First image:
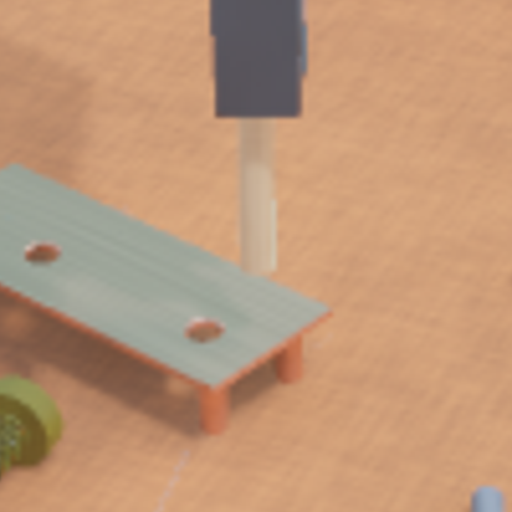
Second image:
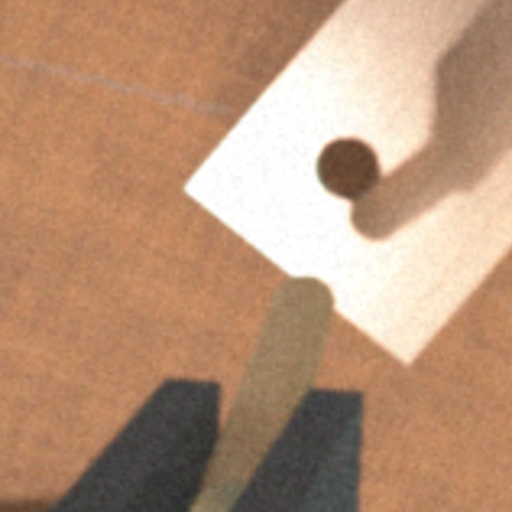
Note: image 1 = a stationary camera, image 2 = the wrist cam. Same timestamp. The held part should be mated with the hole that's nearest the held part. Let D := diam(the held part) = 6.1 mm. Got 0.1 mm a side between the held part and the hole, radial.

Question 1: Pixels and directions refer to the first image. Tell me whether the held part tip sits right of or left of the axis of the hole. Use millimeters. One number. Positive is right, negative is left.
9.7
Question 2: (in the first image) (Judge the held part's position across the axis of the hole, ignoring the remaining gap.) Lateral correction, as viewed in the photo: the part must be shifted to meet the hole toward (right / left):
Left
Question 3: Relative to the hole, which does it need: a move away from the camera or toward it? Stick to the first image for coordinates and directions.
away
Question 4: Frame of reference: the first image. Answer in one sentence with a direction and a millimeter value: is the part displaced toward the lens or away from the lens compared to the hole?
It is displaced 2.2 mm toward the lens.
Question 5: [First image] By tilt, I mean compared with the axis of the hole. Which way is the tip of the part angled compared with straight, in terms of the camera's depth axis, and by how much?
Toward the camera, 5°
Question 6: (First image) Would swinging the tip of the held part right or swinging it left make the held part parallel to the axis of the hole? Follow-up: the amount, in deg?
1 degree right
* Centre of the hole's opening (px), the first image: (204, 330)
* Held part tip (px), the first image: (257, 266)
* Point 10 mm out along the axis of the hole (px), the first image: (201, 281)
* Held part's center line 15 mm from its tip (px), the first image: (256, 187)
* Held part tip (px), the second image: (305, 302)
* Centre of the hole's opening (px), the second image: (347, 168)
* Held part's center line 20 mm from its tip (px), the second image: (276, 387)
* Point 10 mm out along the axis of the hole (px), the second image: (328, 195)
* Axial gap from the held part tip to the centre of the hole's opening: 13.9 mm
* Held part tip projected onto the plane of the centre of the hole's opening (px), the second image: (332, 256)
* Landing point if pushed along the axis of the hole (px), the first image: (260, 334)
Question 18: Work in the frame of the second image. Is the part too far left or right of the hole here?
left
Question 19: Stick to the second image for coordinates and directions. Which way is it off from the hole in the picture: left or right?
Left
